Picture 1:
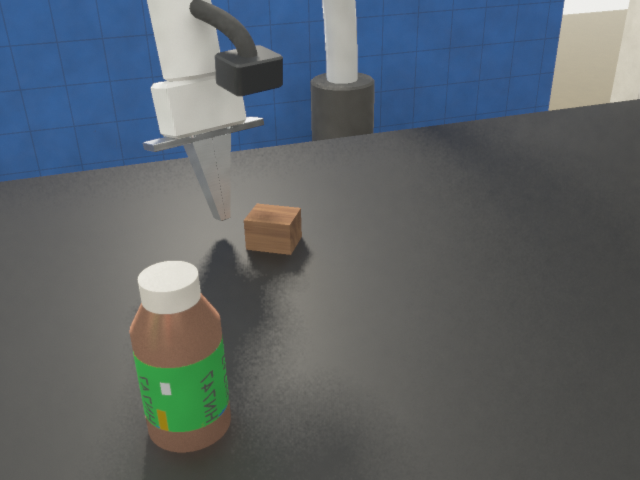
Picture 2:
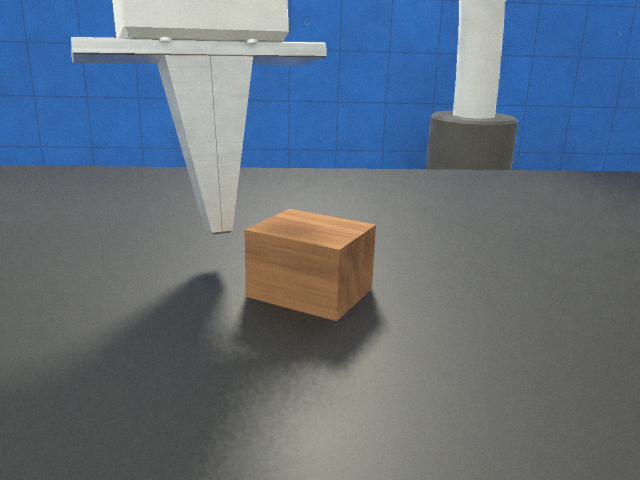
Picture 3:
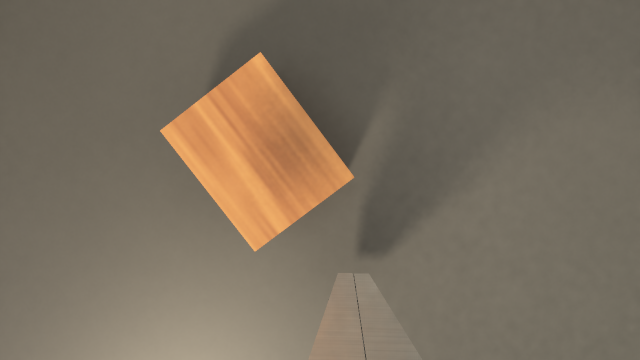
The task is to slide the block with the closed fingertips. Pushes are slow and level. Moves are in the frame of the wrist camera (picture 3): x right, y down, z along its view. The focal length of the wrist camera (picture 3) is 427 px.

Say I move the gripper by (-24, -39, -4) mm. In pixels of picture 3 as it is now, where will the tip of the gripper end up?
(269, 160)

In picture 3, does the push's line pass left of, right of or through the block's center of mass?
Through it

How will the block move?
It slides along with almost no turn.

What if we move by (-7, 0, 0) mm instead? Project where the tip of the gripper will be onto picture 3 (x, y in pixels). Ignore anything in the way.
(329, 293)

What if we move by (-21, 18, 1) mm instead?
(280, 354)
